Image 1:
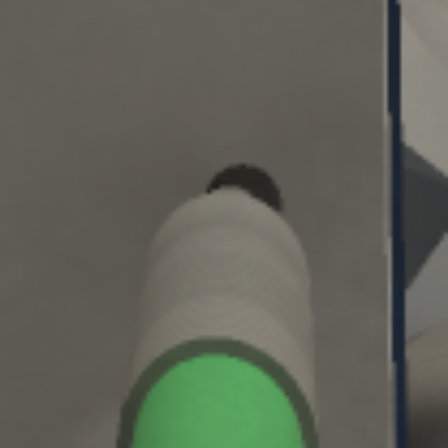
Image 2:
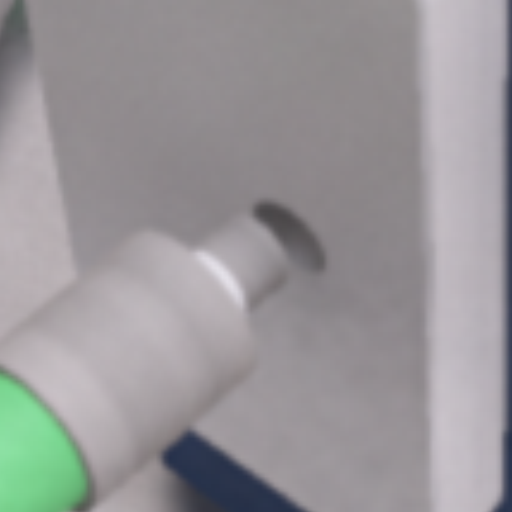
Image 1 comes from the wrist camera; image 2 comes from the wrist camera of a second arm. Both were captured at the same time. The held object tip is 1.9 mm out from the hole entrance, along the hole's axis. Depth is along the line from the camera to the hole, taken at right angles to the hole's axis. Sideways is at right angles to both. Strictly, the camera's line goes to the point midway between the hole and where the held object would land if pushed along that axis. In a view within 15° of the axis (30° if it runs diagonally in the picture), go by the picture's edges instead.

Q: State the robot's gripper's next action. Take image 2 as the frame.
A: Tilt the held object's rear end 4 degrees toward the bottom of the picture and 3 degrees away from the viewer, pivoting on its tip. Shift the held object 0.9 mm toward the bottom of the picture and 0.8 mm toward the viewer. Then push it straight in.
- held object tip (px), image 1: x=229, y=224
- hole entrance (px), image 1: x=243, y=204
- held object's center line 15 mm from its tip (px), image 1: x=222, y=360
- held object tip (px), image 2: x=259, y=248
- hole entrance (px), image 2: x=289, y=237
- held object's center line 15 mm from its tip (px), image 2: x=108, y=373
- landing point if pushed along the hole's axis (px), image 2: x=277, y=231
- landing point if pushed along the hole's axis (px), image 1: x=229, y=207
